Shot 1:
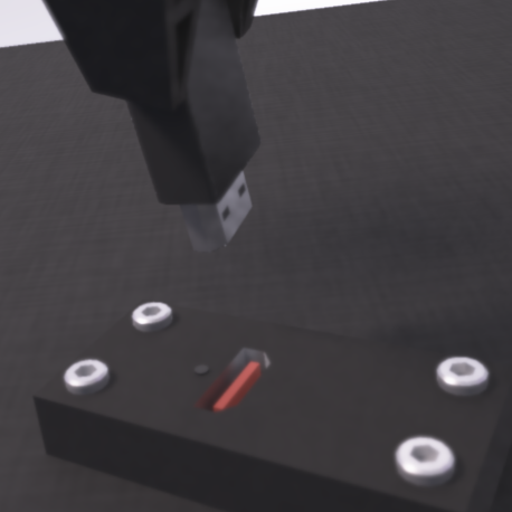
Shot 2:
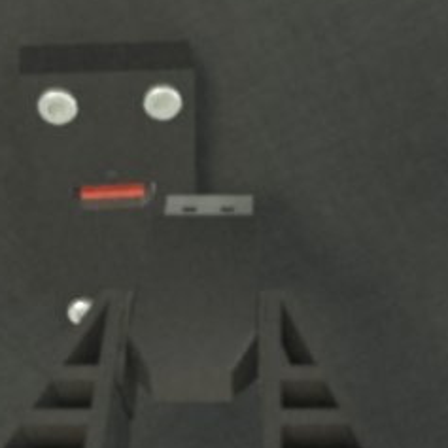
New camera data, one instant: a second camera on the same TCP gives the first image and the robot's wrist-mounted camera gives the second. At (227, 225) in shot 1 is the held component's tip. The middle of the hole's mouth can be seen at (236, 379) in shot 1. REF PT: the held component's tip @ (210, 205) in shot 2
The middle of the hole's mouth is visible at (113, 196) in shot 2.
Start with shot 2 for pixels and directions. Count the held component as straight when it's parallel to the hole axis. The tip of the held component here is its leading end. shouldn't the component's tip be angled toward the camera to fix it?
yes
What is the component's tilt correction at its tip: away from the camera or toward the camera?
The tip needs 3.7° toward the camera.
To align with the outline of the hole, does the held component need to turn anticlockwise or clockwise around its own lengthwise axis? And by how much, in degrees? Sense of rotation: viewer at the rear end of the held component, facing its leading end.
Clockwise, 3.2 deg
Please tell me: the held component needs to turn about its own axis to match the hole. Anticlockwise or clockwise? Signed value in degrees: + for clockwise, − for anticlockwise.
3.2
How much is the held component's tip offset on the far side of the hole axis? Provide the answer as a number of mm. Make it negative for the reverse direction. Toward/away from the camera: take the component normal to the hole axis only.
-7
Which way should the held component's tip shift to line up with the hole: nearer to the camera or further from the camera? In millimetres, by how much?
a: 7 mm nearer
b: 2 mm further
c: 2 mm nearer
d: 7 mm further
d
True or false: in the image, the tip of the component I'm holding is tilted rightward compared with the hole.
True
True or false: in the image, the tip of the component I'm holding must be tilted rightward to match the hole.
False
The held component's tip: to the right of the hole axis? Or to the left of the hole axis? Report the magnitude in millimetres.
Right, 17 mm
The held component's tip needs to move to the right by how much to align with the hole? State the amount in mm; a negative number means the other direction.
-17
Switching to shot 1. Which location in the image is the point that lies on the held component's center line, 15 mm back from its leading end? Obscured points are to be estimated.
(202, 137)
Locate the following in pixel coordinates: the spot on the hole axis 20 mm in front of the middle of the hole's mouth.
(220, 246)
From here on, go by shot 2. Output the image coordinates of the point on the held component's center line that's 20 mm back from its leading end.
(202, 281)
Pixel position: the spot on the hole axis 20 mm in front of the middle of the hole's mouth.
(118, 268)
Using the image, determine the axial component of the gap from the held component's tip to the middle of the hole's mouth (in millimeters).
15 mm
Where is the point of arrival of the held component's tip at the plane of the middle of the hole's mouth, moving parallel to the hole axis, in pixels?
(200, 155)
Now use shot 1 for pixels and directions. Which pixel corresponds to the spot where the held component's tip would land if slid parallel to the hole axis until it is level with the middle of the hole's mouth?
(237, 312)
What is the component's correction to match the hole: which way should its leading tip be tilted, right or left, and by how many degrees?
Left, 7.8 degrees
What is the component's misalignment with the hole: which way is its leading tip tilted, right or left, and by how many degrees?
Right, 7.8 degrees
